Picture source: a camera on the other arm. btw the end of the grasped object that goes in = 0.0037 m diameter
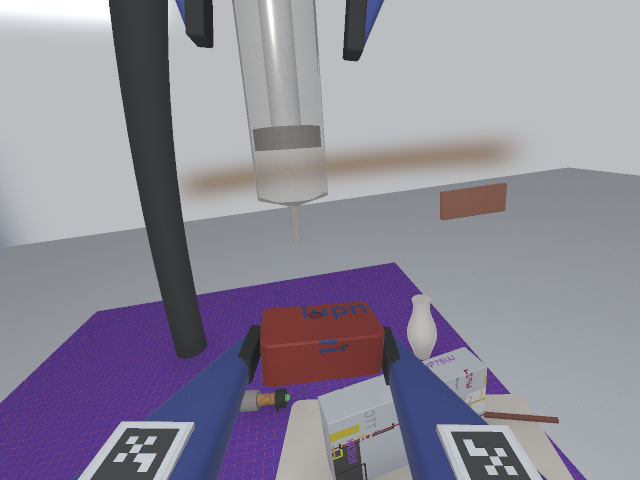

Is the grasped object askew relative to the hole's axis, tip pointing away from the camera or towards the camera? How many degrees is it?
3° towards
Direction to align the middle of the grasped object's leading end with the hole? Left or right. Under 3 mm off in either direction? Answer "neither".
Right
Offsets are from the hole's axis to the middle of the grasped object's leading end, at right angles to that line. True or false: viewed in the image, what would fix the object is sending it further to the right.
True
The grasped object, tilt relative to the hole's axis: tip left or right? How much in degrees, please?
5° right
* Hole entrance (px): [315, 315]
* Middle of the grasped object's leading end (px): [297, 242]
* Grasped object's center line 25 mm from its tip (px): [290, 166]
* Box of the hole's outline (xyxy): [308, 311, 322, 319]
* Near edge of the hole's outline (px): [315, 319]
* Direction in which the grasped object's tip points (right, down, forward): [0.06, 0.96, 0.28]
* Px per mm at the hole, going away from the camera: 1.5
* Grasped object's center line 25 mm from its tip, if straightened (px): [297, 166]
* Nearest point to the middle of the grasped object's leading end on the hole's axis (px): [316, 241]
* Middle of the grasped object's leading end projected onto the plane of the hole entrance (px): [298, 316]
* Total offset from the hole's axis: 6.4 mm
